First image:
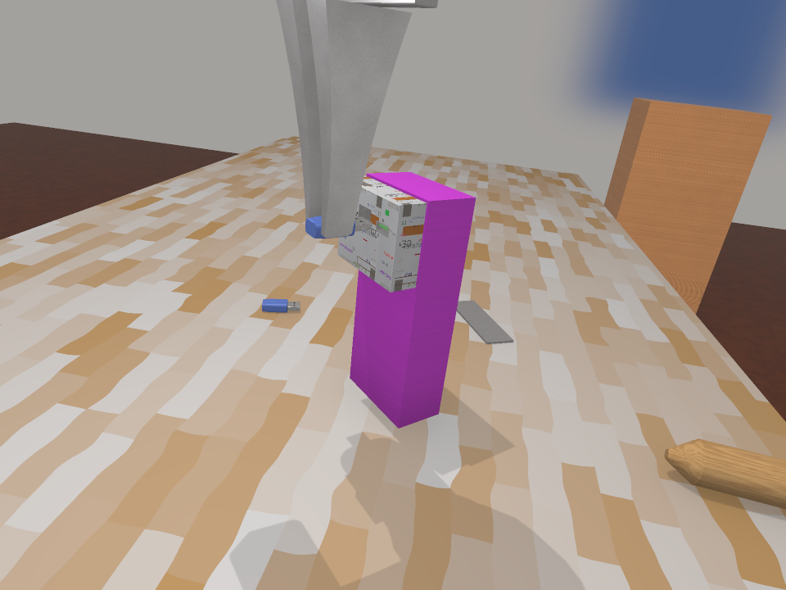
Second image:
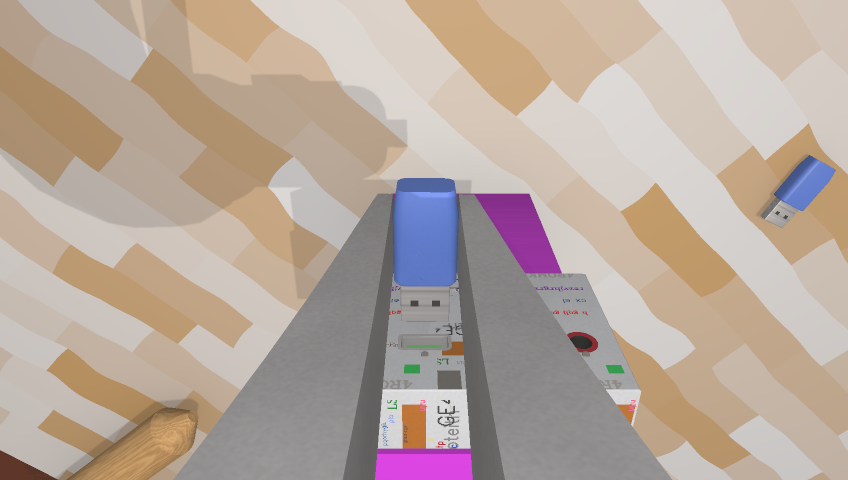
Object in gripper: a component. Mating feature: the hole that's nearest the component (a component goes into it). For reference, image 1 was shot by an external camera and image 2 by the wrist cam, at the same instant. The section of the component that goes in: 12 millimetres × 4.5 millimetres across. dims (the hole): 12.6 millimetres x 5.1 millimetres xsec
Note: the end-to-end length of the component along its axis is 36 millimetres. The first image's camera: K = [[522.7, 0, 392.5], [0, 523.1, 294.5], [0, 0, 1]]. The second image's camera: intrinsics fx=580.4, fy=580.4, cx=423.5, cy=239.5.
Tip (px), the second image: [425, 317]
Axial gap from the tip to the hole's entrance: 11.4 mm
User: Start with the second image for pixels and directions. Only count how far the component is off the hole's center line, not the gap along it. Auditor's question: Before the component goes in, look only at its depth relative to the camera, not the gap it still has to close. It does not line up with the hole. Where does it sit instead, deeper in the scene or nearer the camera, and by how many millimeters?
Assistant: Nearer the camera, 4.6 mm
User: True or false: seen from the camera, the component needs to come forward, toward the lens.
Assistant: False
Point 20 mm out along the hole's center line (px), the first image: [353, 231]
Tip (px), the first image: [366, 223]
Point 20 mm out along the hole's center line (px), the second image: [425, 278]
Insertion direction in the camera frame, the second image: [0.00, 0.88, 0.47]
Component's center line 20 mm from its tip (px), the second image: [425, 247]
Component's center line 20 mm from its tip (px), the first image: [336, 226]
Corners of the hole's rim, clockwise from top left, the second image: [401, 336], [447, 336], [448, 348], [400, 348]
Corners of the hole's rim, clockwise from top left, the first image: [377, 221], [388, 228], [387, 236], [376, 229]
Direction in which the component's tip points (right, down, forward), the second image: [0.00, 0.88, 0.47]
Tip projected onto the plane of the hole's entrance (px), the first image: [383, 221]
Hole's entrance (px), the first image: [382, 228]
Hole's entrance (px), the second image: [424, 342]
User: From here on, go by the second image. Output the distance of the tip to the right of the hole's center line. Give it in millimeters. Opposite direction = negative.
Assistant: 0.0
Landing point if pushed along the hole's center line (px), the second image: [424, 352]
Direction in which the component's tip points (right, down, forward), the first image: [0.82, -0.16, 0.54]
